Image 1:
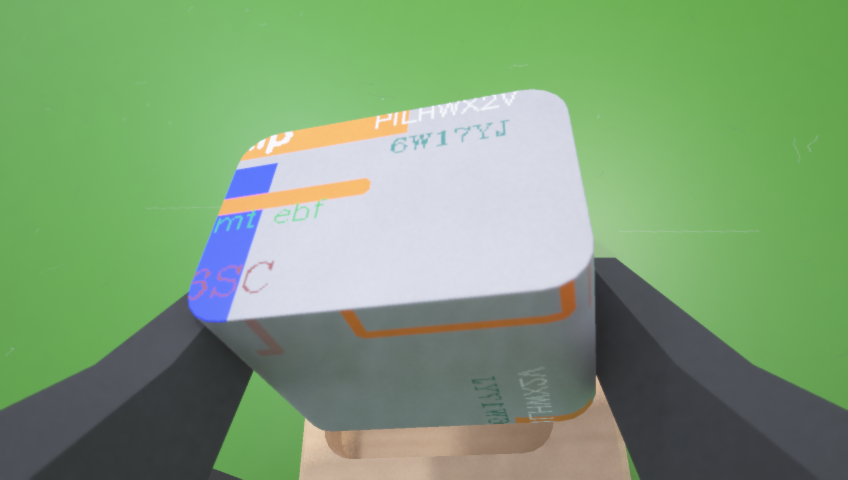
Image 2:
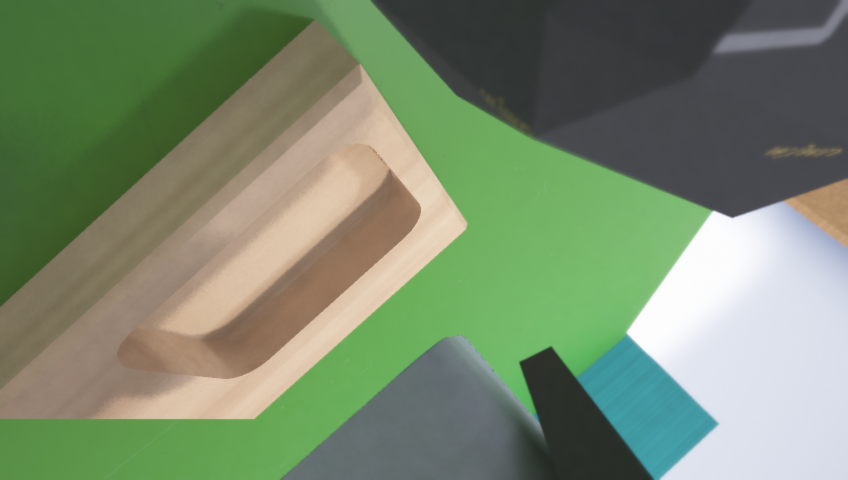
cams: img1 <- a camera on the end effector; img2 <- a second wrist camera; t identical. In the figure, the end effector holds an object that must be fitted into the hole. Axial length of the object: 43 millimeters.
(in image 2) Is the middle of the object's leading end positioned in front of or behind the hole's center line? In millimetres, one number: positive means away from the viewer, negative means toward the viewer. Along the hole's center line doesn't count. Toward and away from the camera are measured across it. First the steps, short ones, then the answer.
Image 2: leading end at (335, 442), hole at (290, 277)
Image 1: leading end at (443, 331), hole at (432, 370)
Let g be the gap along the axis, d the offset away from image 2's camera, and s the offset to the right in image 2
s ≈ -10.2 mm
In image 2 it looks 29.8 mm out along the axis: 0.86 g + 0.51 d + 0.03 s = 29.8
In image 1 it looks 7.5 mm across the axis (right is positive): 0.88 d - 0.47 s = 7.5
Solving: g = 33.2 mm, d = 3.1 mm
Answer: 3.1
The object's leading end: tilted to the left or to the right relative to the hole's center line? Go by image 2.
left
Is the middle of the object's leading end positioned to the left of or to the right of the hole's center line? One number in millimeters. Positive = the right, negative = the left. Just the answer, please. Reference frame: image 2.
-10.2
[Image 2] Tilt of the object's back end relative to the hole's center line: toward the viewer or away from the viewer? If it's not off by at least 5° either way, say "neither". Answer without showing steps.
away
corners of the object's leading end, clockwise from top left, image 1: (331, 269), (572, 241), (602, 419), (298, 433)
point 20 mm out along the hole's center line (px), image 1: (413, 350)
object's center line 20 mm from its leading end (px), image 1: (420, 279)
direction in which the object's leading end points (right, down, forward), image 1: [0.25, 0.63, 0.74]
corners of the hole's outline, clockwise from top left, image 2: (95, 365), (356, 128), (429, 215), (244, 381)
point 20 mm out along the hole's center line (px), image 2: (341, 350)
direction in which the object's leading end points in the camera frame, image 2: [-0.64, -0.73, 0.23]
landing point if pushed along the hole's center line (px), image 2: (252, 310)
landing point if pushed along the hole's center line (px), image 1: (471, 369)
